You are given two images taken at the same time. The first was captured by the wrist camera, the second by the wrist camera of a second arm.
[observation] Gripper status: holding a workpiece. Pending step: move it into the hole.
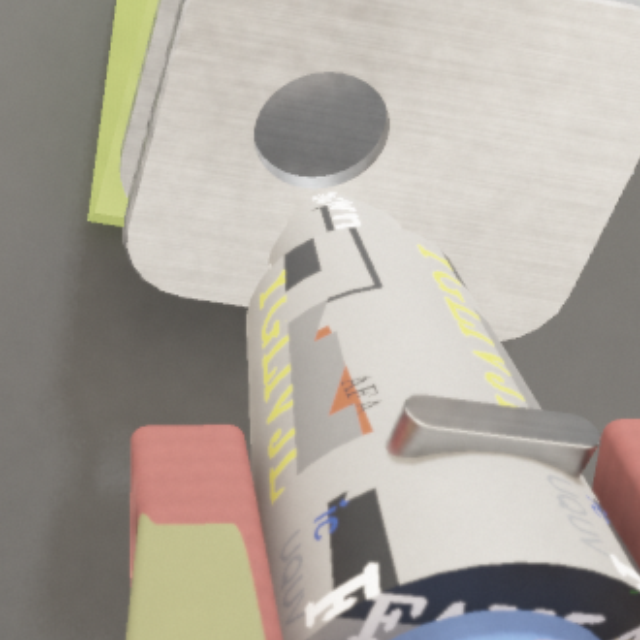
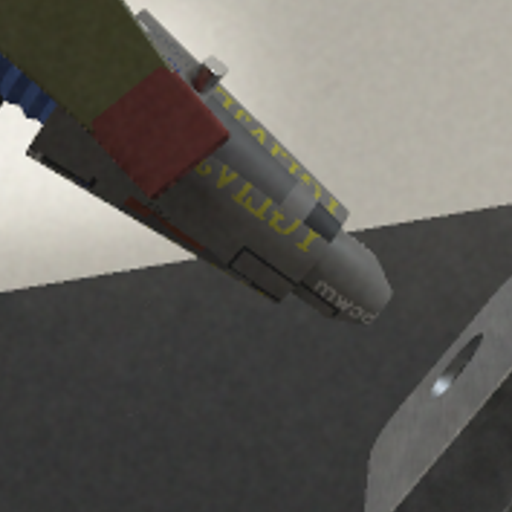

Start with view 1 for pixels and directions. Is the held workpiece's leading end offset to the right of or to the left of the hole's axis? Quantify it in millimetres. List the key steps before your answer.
Tip at [327, 224], hole at [321, 132]
Gap along the axis ≈ 16.8 mm
Pushed straight in, it lands at [306, 134]
Its miss has a component of 15.1 px to the left
Scale that way ≈ 9.31 px/mm
Offset = 15.1 / 9.31 = 1.6 mm
Answer: left, 1.6 mm
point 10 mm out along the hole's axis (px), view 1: [334, 183]
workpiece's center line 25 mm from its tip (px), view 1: [376, 389]
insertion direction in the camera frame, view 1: [-0.03, -0.65, 0.76]
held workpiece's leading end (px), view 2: [378, 308]
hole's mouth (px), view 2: [456, 366]
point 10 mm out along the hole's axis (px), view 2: [411, 331]
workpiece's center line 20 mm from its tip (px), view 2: [285, 236]
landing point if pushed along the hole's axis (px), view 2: [454, 366]
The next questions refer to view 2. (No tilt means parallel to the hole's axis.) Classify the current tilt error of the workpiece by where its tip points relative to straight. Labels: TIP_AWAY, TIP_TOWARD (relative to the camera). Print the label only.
TIP_AWAY
